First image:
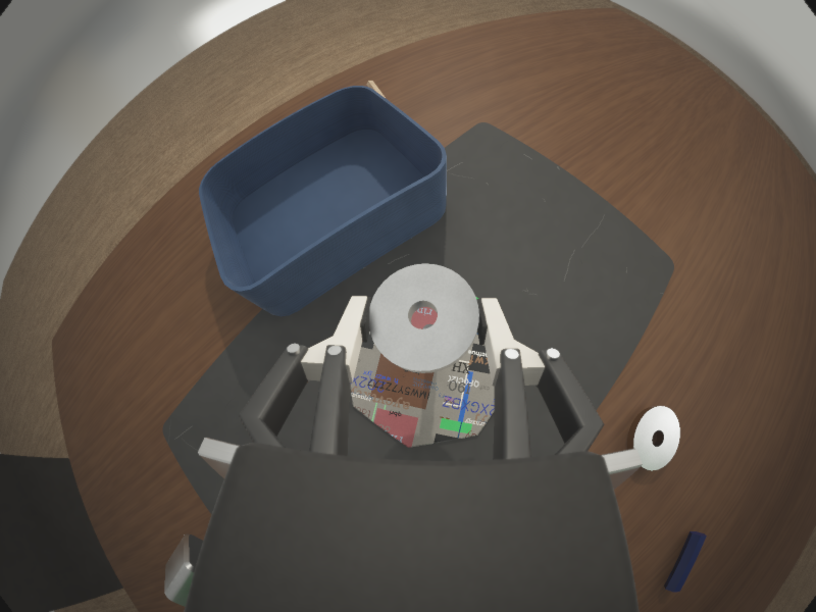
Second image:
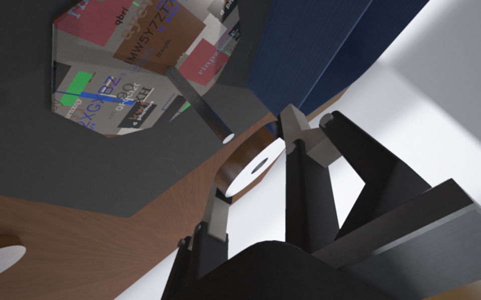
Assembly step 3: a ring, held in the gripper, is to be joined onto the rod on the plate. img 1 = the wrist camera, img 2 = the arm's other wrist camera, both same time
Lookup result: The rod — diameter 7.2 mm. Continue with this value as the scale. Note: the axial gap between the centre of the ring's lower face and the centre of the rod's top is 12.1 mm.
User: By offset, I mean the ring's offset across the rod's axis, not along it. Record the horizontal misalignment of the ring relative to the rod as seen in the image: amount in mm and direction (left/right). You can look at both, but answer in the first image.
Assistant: 1.6 mm left
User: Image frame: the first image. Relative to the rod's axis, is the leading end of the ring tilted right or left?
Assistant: right
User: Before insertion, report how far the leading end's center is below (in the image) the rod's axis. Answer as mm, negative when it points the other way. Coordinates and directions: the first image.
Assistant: -2.0
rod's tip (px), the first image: [429, 331]
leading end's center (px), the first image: [425, 320]
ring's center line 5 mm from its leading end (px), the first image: [423, 317]
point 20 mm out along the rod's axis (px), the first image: [428, 320]
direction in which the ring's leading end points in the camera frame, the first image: [0.16, 0.31, 0.94]
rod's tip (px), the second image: [228, 138]
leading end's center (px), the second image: [247, 153]
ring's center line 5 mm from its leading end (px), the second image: [254, 160]
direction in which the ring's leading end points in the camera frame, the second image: [-0.67, -0.70, 0.26]
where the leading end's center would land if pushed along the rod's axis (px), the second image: [232, 136]
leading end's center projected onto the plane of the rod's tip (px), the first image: [426, 327]
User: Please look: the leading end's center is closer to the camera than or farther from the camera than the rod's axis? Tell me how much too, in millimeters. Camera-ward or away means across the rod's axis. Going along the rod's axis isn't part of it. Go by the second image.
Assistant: farther, 0.9 mm
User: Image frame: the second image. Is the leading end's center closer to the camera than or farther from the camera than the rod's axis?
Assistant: farther
